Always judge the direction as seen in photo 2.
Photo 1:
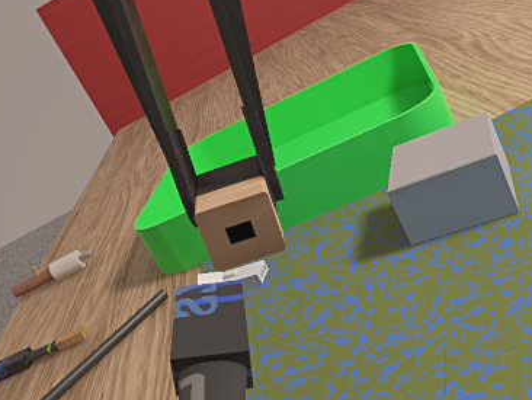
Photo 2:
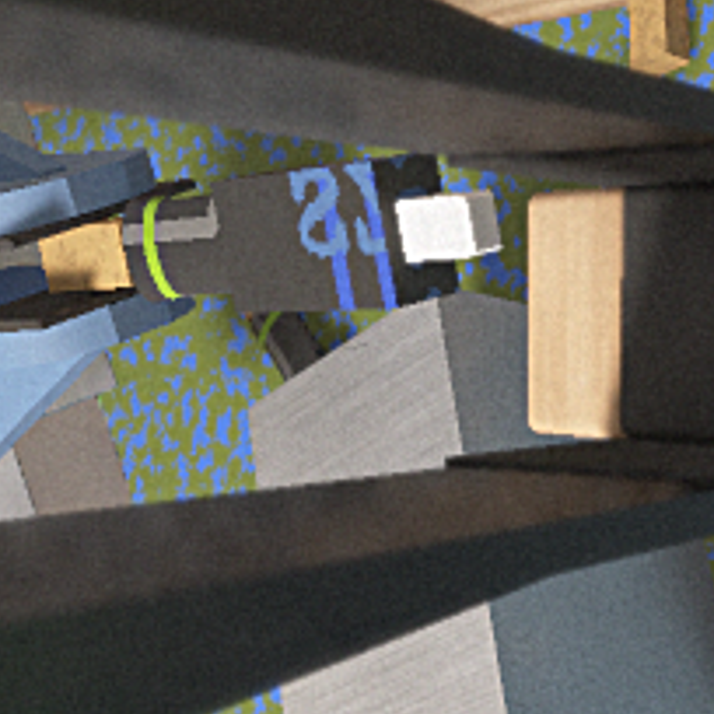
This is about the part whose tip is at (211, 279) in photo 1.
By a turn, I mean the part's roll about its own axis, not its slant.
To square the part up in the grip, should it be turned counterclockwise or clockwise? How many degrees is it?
Counterclockwise, 7°
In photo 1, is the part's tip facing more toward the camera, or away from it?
Away
